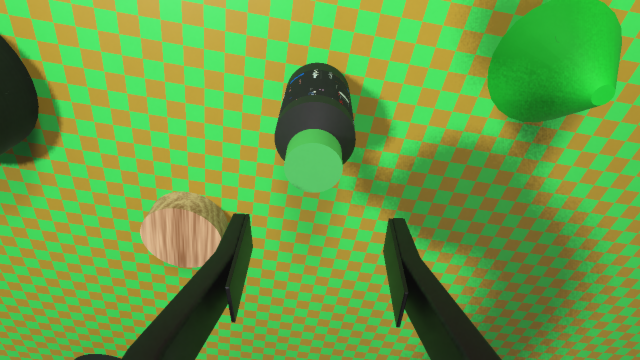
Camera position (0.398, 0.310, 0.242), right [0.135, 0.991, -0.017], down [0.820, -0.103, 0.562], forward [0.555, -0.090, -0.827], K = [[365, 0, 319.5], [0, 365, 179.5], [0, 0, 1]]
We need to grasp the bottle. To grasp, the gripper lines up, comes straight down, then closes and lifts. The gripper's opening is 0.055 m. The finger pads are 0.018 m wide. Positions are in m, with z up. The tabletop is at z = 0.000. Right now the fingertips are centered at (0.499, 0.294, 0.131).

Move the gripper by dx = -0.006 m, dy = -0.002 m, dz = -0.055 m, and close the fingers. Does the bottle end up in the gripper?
Yes.
